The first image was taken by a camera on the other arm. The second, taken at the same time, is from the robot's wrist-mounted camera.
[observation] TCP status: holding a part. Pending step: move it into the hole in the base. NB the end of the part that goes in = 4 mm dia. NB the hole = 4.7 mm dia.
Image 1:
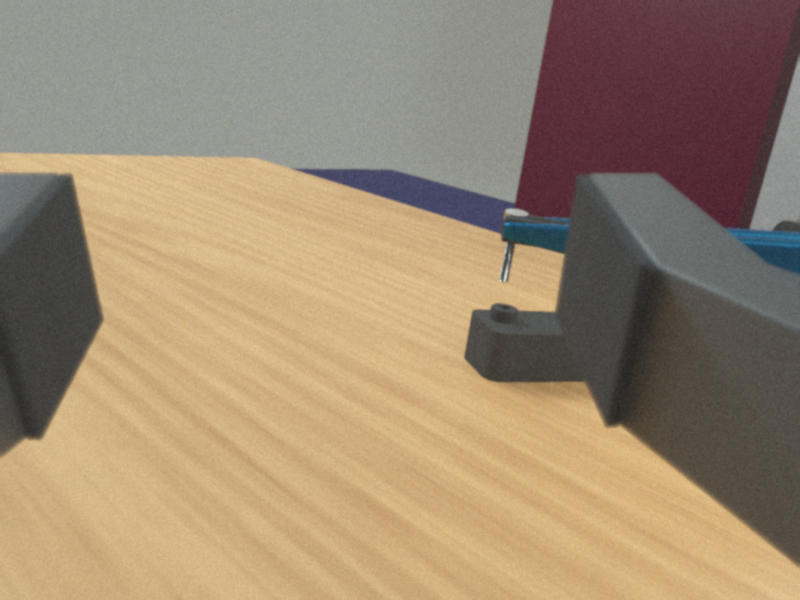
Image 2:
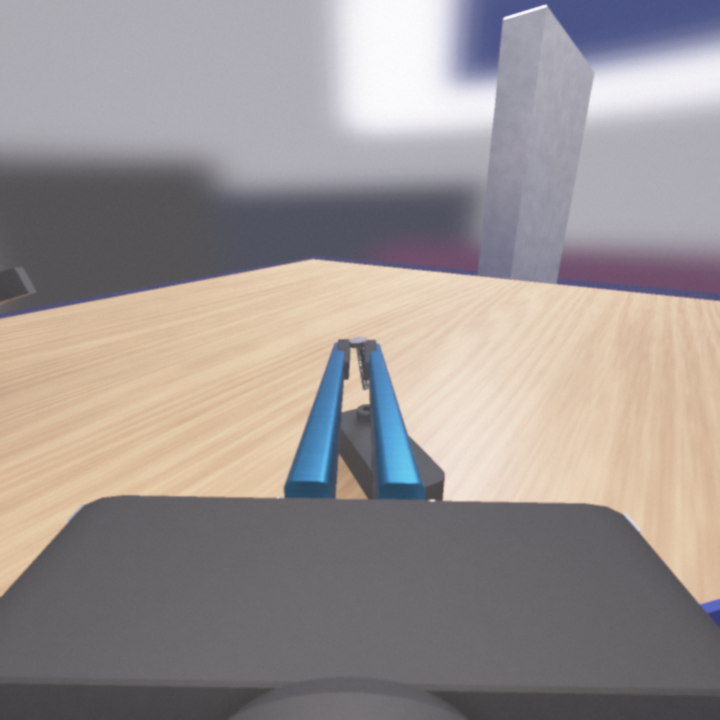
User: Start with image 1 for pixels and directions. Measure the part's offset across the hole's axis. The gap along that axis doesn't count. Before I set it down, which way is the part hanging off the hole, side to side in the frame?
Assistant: Left
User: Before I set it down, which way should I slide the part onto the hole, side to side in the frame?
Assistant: Right
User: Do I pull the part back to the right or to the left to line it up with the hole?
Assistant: right
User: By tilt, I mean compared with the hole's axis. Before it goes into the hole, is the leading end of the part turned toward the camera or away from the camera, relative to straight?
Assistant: away
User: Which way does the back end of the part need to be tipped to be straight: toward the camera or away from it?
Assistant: The back end needs to be tipped away from the camera.
